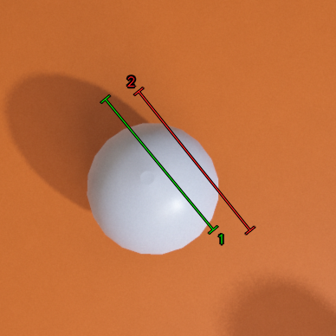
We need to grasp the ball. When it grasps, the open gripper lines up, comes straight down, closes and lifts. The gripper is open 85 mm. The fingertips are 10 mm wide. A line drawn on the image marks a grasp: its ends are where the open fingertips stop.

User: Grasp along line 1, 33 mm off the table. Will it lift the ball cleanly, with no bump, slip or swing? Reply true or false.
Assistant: true
